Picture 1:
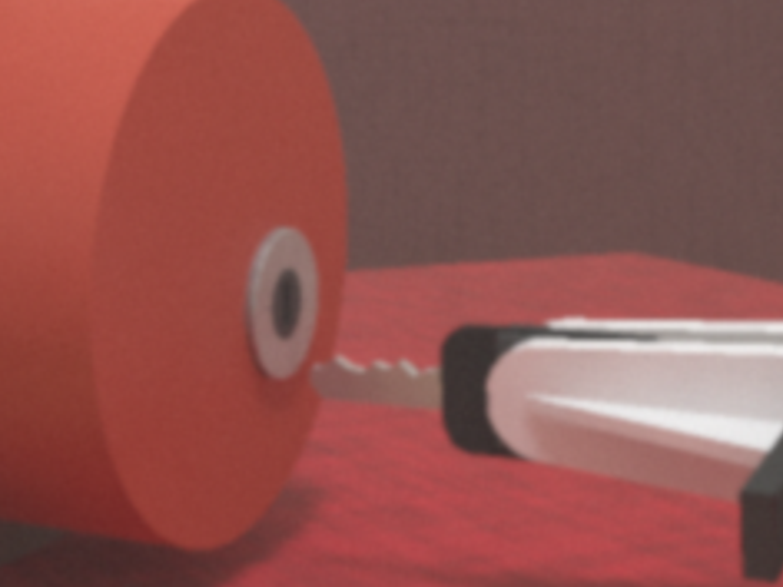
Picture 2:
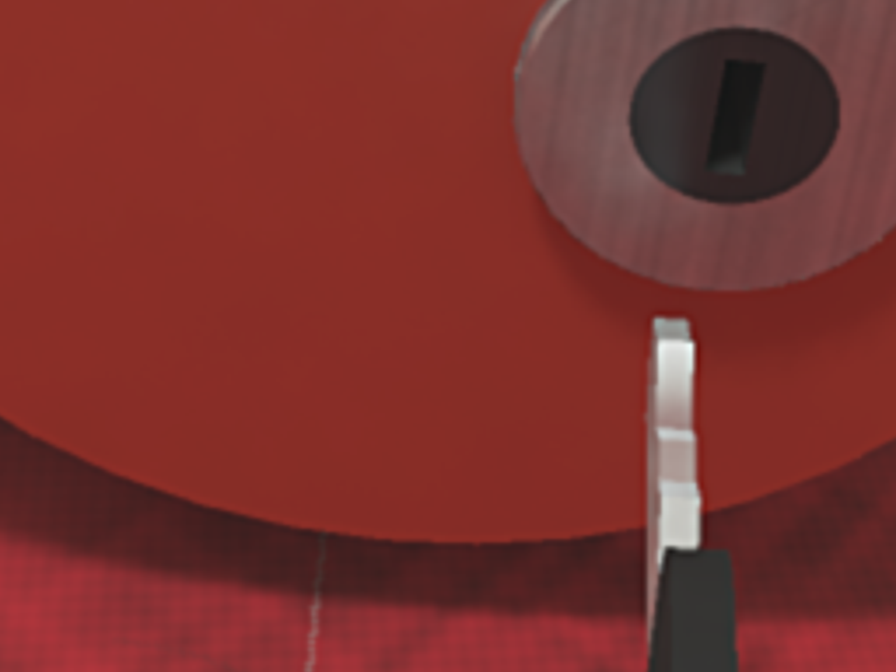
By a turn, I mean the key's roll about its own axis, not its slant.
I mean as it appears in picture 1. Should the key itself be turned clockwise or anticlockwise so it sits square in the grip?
Anticlockwise
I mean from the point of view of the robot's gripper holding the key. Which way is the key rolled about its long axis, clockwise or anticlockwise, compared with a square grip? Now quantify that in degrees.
4 degrees clockwise
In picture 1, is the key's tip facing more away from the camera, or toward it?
Away
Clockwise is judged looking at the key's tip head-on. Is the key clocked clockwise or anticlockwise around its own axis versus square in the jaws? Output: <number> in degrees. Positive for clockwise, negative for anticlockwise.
-4
